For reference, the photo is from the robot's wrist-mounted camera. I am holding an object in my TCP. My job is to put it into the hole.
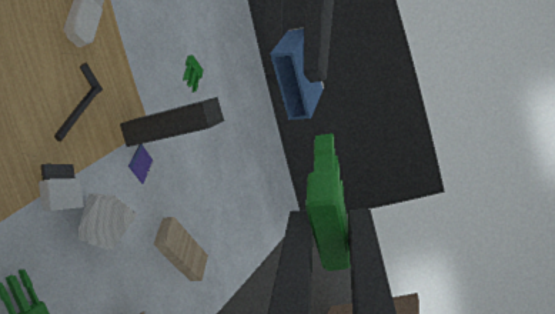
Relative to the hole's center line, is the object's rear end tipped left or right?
Right
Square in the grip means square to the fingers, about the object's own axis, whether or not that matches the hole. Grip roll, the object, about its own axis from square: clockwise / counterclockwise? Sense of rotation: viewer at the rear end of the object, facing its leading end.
Counterclockwise
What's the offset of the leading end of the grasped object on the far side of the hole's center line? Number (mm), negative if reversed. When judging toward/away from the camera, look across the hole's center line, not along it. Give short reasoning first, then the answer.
Leading end at (329, 161), hole at (290, 87)
Gap along the axis ≈ 19.4 mm
Pushed straight in, it lands at (338, 132)
Its miss has a component of 23.5 px to the far side
Scale that way ≈ 2.08 px/mm
Offset = 23.5 / 2.08 = 11.3 mm
=> 11.3
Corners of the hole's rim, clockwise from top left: (274, 57), (290, 55), (306, 116), (290, 117)
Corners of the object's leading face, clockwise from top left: (314, 136), (332, 133), (342, 184), (326, 187)
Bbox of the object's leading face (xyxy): [314, 133, 342, 187]
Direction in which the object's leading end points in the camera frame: [0.00, -0.38, 0.93]
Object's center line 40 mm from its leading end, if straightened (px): (304, 241)
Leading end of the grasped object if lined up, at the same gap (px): (276, 112)
